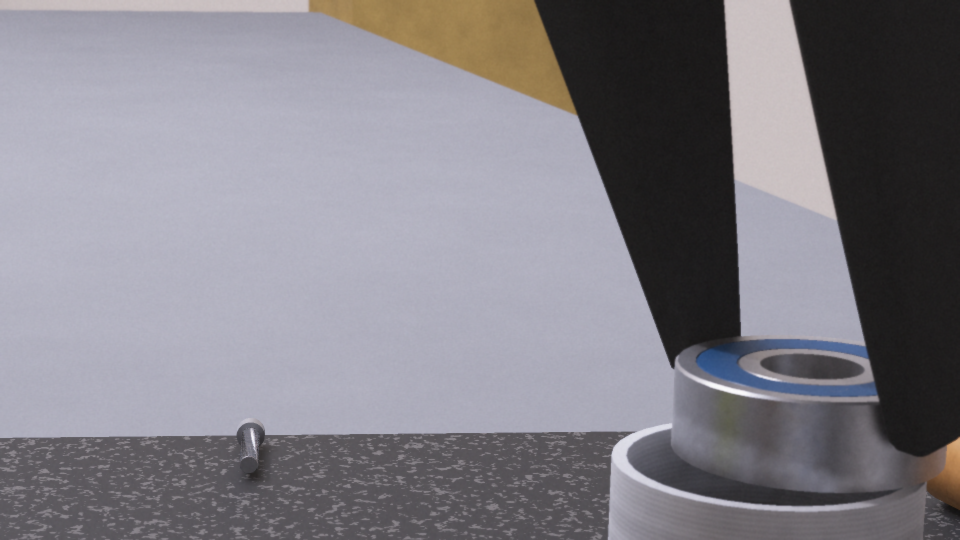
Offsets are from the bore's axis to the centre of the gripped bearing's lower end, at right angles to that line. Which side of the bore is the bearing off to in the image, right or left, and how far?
Right, 4 mm
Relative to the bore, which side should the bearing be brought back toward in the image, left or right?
Left
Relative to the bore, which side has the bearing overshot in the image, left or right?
Right
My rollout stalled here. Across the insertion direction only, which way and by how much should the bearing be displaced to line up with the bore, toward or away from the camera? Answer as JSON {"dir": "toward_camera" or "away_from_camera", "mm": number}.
{"dir": "toward_camera", "mm": 5}
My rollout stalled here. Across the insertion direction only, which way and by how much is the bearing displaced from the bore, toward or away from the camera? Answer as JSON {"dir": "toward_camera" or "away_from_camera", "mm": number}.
{"dir": "away_from_camera", "mm": 5}
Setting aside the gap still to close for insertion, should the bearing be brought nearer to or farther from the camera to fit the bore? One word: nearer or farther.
nearer
